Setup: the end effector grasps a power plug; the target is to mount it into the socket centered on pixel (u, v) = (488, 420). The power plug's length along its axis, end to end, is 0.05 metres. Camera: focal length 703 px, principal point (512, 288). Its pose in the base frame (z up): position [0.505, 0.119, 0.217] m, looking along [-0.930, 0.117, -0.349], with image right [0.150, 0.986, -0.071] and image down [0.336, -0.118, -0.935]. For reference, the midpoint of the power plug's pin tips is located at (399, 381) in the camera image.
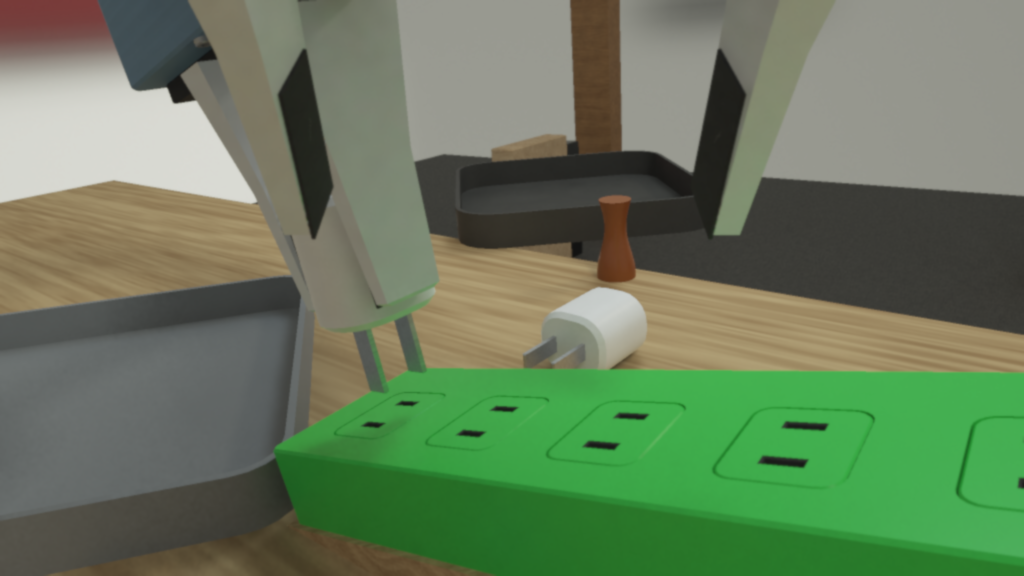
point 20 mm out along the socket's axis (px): (465, 342)
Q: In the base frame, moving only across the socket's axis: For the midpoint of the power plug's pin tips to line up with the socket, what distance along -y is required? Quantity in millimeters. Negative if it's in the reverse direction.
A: -18.9
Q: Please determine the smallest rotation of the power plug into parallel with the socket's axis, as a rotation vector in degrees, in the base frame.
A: [2, -1, 0]
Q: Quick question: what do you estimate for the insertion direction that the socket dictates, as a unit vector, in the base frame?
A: [0.17, 0.17, -0.97]
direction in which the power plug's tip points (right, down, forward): [0.23, 0.95, 0.22]
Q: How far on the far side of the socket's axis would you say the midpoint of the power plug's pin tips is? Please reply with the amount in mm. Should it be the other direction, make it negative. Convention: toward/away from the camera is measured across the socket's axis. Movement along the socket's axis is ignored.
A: 20.1
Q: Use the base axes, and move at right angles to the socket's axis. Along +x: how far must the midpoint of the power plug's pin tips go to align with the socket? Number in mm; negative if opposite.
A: 18.2
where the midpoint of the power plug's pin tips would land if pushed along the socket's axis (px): (410, 416)
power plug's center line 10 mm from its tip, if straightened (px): (388, 345)
